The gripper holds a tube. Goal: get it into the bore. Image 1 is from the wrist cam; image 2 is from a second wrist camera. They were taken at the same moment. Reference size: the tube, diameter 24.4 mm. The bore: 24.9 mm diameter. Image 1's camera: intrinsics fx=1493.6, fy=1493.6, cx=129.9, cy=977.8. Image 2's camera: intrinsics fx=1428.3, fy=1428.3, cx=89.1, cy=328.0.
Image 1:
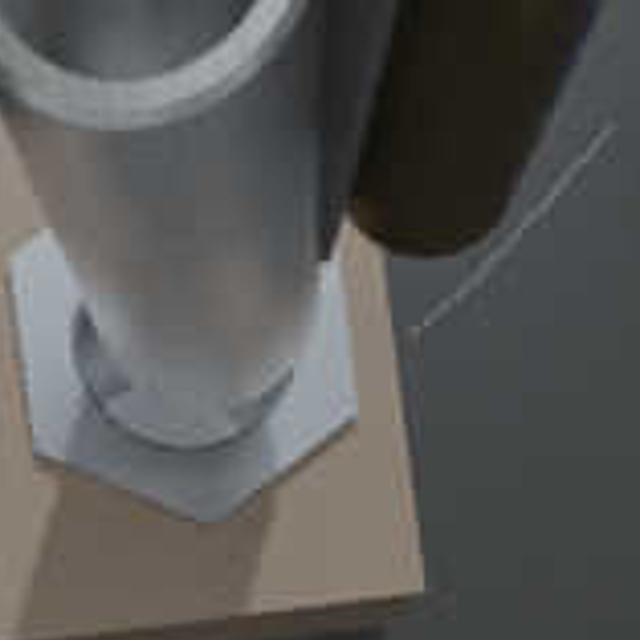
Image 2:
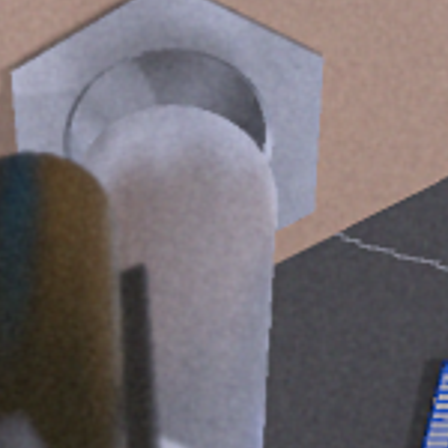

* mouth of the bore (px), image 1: [185, 335]
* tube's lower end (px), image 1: [206, 295]
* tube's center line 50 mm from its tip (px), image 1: [159, 66]
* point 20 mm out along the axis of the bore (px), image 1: [205, 258]
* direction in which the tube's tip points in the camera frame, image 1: [0.12, -0.11, 0.99]
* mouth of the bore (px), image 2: [167, 144]
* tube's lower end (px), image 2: [174, 201]
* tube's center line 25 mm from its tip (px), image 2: [153, 297]
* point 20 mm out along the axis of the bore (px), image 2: [177, 231]
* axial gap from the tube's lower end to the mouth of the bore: 12.0 mm
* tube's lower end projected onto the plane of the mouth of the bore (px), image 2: [168, 151]
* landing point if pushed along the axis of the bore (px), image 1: [194, 338]

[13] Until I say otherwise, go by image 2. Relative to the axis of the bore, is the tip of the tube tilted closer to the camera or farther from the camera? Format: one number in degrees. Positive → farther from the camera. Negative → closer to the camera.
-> 9

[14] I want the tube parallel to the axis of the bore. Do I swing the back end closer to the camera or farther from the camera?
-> farther

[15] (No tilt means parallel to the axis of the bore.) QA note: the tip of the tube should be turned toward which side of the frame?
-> Left

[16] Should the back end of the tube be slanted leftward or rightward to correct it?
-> It should be slanted rightward.
